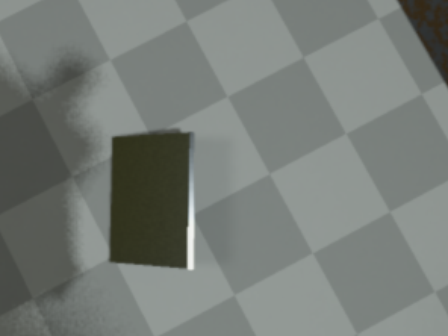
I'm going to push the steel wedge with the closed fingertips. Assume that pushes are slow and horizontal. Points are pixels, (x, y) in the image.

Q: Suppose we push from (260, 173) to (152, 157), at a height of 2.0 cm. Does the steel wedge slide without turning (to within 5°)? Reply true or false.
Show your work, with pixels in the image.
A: In the image, it goes mostly left.
The center of mass is at (160, 199).
The push's line passes above the center of mass.
Pushing left, above the center of mass, turns it counterclockwise.
Answer: false
